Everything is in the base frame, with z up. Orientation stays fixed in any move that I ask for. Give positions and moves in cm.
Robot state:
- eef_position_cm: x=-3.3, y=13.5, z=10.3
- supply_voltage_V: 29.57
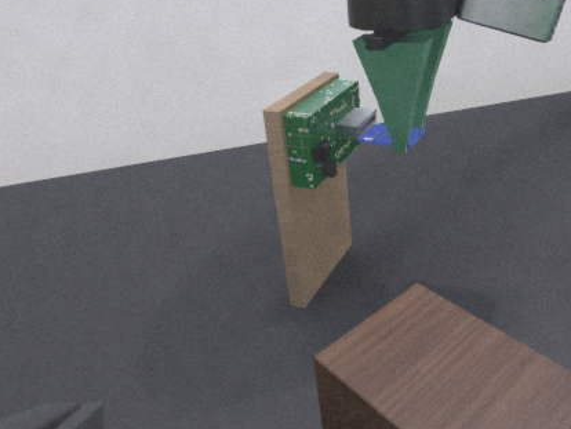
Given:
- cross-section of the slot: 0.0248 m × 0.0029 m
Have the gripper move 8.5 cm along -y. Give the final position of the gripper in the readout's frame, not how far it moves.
x=-3.3, y=5.0, z=10.3
